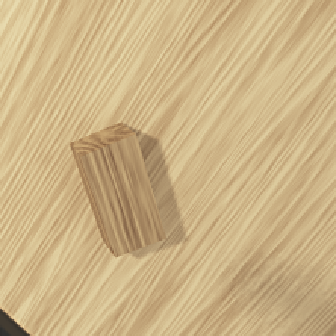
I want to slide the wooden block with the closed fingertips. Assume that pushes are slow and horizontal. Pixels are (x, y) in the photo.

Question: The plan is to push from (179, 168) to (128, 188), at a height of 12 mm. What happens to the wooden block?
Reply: It slides along with almost no turn.
